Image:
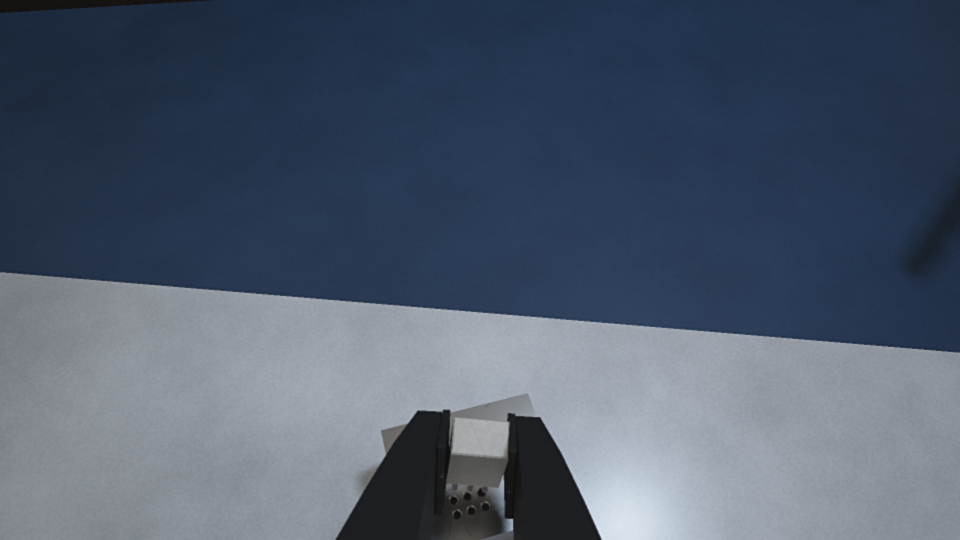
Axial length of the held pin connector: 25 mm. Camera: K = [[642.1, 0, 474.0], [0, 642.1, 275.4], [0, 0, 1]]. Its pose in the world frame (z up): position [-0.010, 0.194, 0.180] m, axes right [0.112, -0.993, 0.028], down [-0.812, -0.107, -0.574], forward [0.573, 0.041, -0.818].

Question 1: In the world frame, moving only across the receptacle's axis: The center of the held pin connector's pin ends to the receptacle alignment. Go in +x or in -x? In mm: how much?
2 mm -x
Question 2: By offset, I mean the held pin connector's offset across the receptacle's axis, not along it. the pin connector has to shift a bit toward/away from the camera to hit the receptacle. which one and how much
toward, 2 mm
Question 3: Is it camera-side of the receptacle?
No.
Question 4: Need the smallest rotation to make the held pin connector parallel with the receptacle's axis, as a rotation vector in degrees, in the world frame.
[-3, -3, 0]
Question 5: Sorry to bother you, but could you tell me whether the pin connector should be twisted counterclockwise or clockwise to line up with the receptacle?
Counterclockwise
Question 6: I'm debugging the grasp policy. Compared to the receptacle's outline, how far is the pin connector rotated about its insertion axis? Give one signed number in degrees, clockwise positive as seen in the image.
19°
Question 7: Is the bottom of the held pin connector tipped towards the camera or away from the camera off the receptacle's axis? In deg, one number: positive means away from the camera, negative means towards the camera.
-3
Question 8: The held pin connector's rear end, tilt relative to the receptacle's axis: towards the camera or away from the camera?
Away
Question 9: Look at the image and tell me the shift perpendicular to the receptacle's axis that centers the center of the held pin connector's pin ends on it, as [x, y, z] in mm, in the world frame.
[-2.5, -0.3, 0.0]
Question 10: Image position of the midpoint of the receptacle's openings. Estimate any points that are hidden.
[469, 503]
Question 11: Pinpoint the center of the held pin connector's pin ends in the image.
[470, 481]
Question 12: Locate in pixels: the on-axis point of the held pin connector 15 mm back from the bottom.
[476, 456]
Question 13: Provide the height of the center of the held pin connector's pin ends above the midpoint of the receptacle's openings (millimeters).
9
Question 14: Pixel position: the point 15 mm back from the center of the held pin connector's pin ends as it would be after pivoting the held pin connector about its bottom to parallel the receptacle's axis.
[471, 459]
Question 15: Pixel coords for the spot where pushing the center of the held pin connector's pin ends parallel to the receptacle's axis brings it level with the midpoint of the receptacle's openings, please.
[469, 492]
